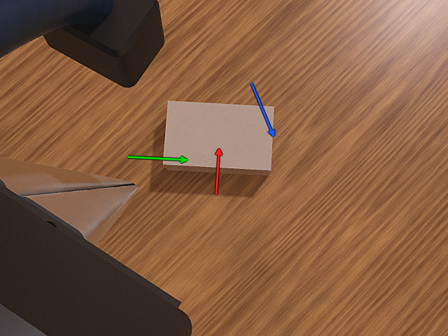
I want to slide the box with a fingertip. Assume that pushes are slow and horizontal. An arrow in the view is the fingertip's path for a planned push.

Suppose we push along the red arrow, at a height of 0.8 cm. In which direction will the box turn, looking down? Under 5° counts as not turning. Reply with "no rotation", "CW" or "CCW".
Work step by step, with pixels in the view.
The push goes from (216, 194) to (219, 149).
In the view, it goes mostly up.
The center of mass is at (219, 139).
The push's line passes through the center of mass.
Pushing up, through the center of mass, slides it with almost no turn.
Answer: no rotation
